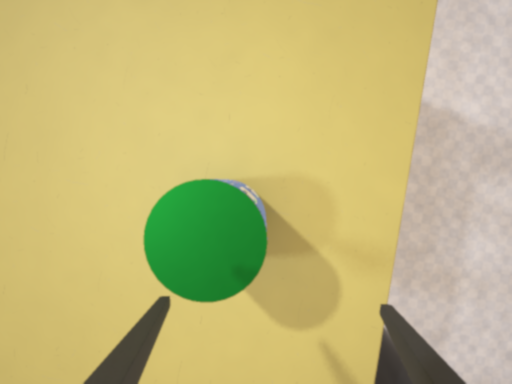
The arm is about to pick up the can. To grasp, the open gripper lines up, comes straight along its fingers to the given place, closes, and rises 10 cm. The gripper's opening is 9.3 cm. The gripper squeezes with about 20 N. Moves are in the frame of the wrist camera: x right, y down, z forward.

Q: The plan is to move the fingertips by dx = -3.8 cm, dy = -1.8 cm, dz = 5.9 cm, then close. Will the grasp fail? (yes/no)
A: no
